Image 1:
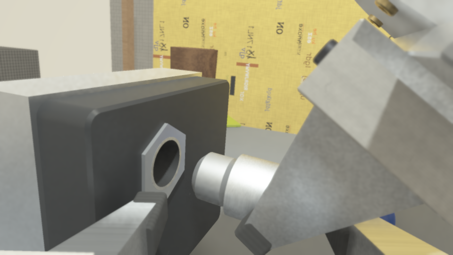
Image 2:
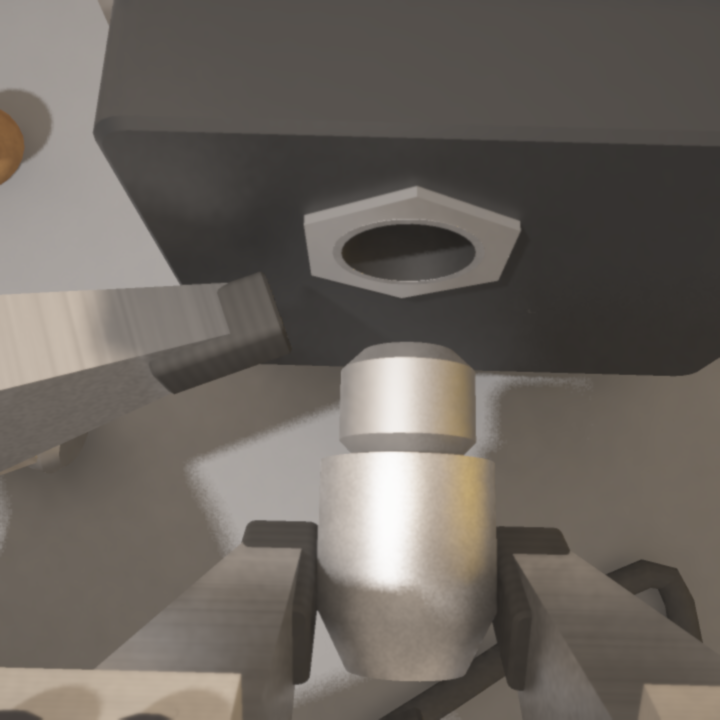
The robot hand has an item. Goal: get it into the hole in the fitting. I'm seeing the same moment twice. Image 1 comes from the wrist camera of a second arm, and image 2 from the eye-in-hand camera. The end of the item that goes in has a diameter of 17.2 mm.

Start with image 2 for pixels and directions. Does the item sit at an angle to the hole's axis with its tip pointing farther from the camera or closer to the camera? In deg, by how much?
3.3° closer

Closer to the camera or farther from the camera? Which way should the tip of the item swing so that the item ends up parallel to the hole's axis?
Farther

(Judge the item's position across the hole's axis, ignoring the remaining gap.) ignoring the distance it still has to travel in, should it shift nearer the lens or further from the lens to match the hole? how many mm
nearer the lens, 1.0 mm

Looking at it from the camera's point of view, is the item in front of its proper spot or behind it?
behind
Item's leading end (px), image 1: [199, 173]
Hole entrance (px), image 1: [167, 163]
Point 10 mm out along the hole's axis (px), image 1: [190, 169]
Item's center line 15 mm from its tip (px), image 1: [238, 185]
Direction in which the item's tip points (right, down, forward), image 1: [-0.92, -0.22, 0.33]
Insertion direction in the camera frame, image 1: [-0.92, -0.17, 0.35]
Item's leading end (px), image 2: [408, 354]
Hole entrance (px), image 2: [408, 254]
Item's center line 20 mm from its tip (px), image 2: [406, 511]
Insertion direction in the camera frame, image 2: [0.03, -0.96, 0.29]
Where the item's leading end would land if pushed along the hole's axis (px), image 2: [409, 257]
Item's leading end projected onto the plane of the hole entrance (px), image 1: [167, 165]
